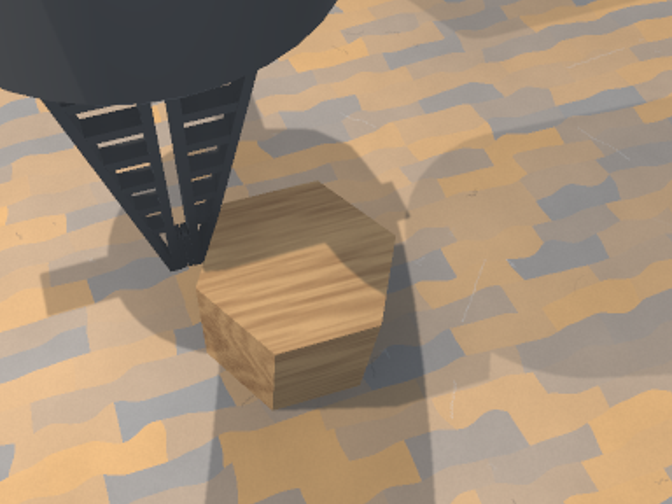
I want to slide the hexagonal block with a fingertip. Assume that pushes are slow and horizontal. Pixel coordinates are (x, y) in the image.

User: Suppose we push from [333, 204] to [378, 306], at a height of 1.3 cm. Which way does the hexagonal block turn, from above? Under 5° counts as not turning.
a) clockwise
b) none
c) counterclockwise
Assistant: a
